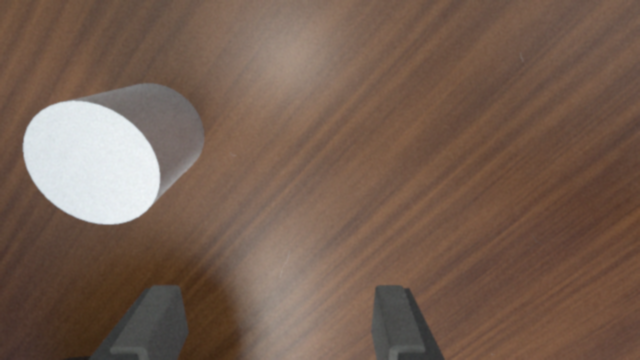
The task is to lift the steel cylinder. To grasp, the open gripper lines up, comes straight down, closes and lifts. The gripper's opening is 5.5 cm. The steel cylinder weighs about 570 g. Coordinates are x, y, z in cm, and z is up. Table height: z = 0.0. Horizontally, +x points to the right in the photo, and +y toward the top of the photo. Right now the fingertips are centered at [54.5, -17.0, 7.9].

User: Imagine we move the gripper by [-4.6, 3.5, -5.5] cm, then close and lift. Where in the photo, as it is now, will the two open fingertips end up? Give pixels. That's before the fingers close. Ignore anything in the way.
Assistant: [106, 141] and [243, 142]

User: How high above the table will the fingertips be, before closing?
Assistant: 2.4 cm

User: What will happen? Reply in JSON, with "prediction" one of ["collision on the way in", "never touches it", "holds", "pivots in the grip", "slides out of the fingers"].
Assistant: {"prediction": "collision on the way in"}

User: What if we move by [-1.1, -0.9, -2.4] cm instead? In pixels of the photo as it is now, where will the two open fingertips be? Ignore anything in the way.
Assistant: [183, 279] and [332, 279]

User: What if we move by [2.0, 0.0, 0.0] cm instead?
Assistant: [254, 309] and [440, 308]
